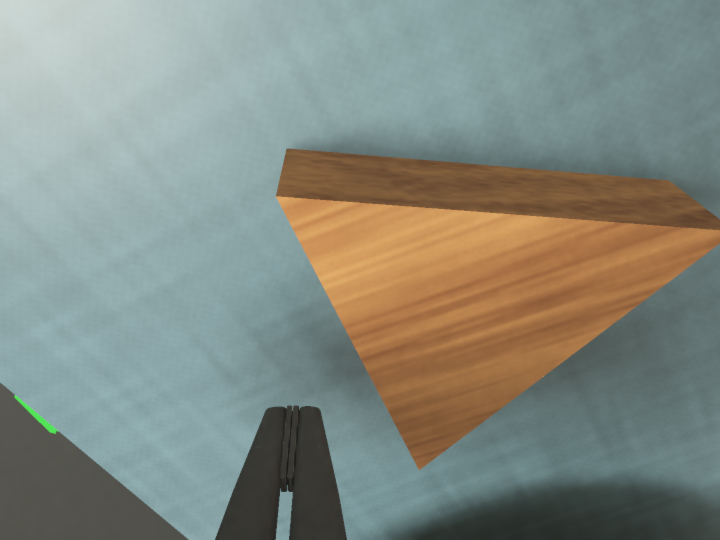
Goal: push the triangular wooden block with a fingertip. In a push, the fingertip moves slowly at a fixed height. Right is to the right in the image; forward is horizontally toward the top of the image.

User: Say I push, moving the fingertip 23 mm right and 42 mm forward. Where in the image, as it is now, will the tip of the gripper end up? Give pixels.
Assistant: (403, 250)

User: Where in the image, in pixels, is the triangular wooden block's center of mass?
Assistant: (463, 284)

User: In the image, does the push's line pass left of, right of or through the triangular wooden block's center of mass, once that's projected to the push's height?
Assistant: Left of it

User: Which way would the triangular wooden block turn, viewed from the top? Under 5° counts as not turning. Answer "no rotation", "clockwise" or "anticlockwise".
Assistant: clockwise

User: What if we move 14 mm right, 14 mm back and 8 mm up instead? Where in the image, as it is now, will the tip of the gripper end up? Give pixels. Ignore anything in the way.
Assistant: (355, 482)
